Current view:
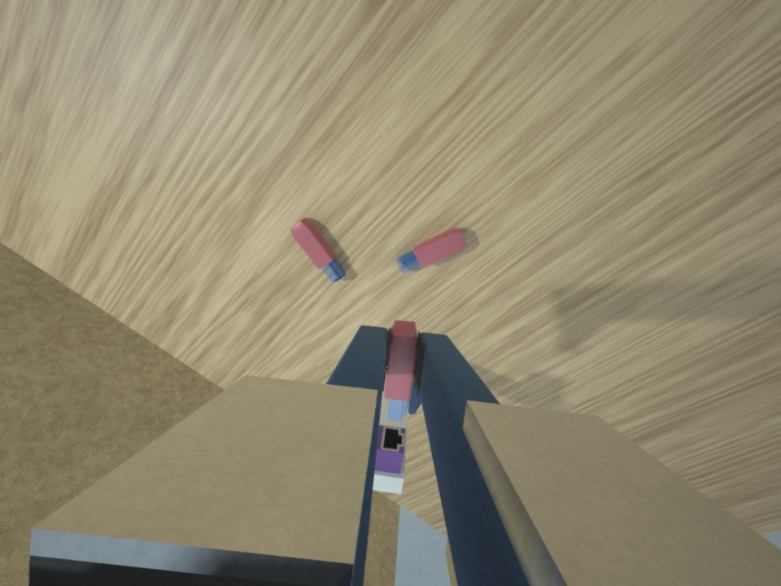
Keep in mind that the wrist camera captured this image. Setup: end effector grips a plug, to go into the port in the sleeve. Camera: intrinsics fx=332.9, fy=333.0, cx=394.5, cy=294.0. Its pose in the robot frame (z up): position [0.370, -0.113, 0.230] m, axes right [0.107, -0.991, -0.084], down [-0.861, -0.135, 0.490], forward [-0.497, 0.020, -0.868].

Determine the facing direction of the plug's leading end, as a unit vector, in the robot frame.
[-1.00, -0.03, -0.01]
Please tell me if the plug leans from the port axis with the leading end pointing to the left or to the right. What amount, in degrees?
right, 1°
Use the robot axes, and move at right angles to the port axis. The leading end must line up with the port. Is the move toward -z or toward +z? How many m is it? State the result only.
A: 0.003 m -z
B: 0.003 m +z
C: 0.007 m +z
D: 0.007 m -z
A
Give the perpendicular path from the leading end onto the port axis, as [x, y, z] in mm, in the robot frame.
[0.0, -0.1, -3.4]
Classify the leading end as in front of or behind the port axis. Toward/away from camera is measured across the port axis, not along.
in front
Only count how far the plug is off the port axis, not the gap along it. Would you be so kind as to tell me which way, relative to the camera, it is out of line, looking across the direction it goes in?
Toward the camera
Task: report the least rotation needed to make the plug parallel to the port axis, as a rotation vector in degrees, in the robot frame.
[0, 1, -1]
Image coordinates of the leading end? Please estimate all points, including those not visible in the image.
(395, 410)
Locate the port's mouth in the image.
(391, 438)
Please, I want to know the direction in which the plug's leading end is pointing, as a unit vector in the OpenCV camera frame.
[-0.08, 0.86, 0.51]
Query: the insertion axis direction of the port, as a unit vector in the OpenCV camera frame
[-0.10, 0.86, 0.50]
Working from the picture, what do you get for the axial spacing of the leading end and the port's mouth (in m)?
0.025 m
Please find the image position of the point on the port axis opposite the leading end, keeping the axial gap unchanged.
(395, 405)
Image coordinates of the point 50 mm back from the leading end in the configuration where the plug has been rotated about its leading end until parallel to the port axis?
(407, 328)
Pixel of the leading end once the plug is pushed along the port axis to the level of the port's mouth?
(390, 444)
